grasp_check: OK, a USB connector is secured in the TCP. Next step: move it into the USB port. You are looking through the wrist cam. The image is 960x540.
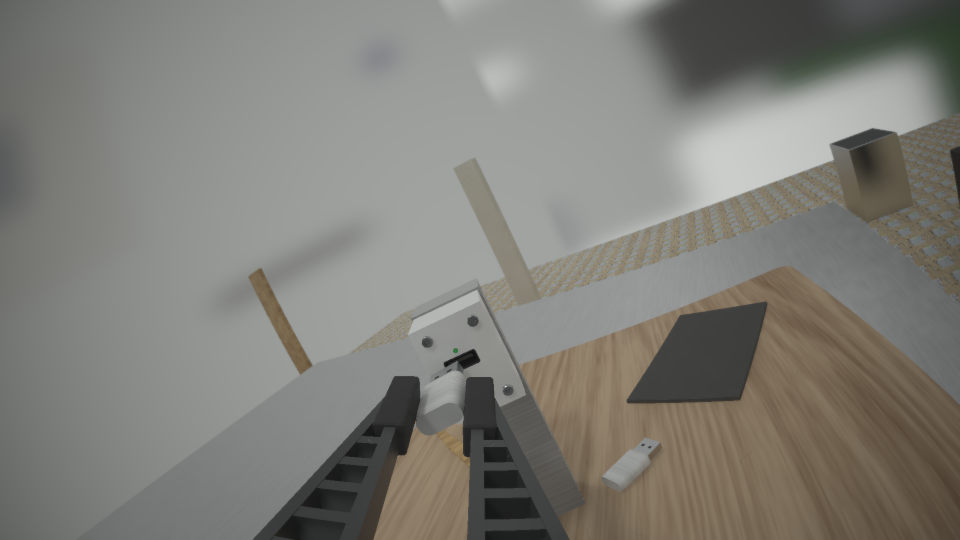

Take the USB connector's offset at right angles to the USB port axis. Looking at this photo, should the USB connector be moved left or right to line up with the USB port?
It should be moved right.
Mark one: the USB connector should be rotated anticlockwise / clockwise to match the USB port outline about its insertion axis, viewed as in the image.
clockwise
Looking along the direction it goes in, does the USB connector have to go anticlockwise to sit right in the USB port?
No
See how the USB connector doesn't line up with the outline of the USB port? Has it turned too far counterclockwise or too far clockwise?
counterclockwise
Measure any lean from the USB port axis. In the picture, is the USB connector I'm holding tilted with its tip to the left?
No
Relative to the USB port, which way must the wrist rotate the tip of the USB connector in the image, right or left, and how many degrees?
Left, 3 degrees
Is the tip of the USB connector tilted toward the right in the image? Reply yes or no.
yes
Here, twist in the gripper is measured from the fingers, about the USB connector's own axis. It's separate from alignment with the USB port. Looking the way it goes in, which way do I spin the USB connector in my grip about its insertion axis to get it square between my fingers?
Clockwise
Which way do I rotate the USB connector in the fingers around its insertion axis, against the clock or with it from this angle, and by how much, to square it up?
With the clock, 31°
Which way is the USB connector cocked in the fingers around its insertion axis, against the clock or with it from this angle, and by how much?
Against the clock, 31°
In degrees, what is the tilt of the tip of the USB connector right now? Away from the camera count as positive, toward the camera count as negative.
-2°
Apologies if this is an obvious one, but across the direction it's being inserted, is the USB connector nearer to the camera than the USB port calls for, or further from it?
further
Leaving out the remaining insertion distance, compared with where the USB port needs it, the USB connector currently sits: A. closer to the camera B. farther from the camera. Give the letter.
B
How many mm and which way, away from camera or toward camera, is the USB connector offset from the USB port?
3.4 mm away from the camera.
